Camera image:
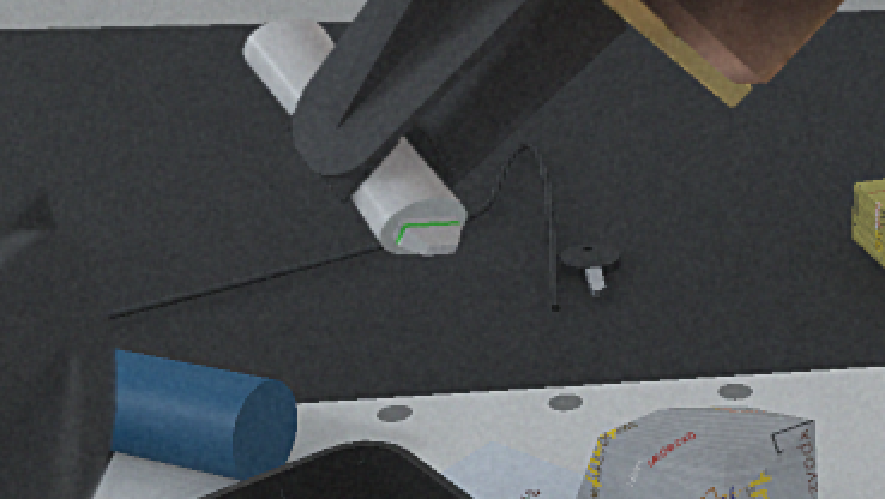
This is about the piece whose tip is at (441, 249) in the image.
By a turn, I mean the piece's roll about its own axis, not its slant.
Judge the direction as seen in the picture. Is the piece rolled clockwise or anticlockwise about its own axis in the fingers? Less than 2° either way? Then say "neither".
anticlockwise
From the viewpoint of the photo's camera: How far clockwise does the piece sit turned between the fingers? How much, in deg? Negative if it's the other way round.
-24
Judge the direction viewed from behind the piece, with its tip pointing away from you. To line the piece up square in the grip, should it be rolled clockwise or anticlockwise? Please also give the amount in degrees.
24° anticlockwise
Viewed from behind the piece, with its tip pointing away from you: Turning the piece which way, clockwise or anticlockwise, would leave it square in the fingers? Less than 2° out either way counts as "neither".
anticlockwise
